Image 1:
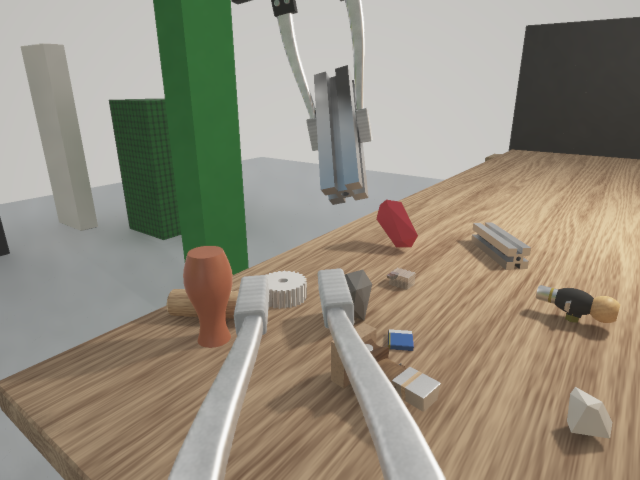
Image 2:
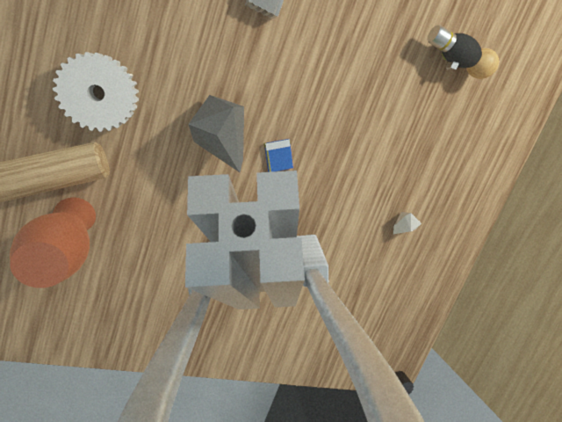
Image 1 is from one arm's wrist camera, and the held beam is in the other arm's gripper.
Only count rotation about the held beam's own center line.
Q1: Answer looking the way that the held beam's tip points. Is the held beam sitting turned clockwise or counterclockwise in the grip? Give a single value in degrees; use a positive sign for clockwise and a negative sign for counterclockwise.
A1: 2
